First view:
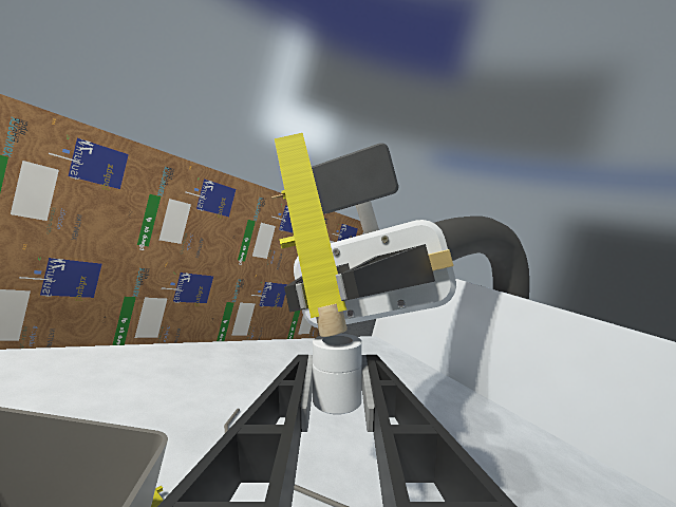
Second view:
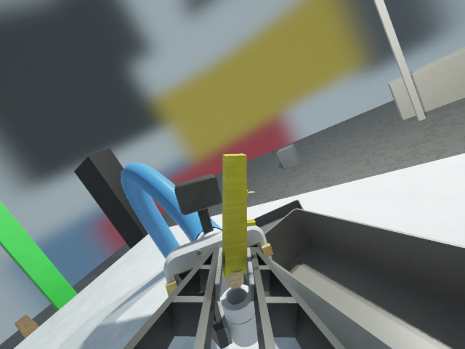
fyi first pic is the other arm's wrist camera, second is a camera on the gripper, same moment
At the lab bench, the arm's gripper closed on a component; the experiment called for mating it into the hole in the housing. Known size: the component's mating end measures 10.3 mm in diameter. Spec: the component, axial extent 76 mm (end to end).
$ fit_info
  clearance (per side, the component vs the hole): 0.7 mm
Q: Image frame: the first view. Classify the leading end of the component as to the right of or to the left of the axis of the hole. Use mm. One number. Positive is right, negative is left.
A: -1

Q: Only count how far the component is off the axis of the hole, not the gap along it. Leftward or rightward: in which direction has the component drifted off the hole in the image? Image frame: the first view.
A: Leftward

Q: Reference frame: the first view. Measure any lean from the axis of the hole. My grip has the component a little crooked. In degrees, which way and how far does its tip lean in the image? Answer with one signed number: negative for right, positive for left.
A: -13.1°

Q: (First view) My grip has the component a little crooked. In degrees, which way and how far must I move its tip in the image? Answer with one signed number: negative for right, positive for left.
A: 13.1°

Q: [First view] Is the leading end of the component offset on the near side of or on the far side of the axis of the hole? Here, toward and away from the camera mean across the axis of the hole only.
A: near side

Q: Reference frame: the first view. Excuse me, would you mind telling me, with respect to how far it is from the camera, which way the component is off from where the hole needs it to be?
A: Too near the camera

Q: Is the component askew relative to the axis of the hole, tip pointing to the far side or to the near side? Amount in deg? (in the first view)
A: 6.3 deg to the near side

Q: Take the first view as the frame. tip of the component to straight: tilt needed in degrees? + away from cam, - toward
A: +6.3°
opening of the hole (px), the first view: (337, 340)
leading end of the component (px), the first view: (333, 332)
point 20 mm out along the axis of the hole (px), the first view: (337, 288)
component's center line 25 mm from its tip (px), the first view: (318, 266)
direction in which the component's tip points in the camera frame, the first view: [0.23, 0.97, -0.09]
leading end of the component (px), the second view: (234, 282)
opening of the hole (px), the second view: (236, 296)
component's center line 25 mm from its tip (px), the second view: (234, 243)
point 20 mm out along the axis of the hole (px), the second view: (228, 264)
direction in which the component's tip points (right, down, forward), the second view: [0.00, 0.98, 0.19]
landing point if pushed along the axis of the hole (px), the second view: (236, 288)
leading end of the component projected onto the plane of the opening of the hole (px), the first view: (333, 345)

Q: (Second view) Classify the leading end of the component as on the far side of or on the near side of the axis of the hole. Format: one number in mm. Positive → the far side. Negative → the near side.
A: 6

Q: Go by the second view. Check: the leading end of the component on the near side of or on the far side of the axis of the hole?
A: far side
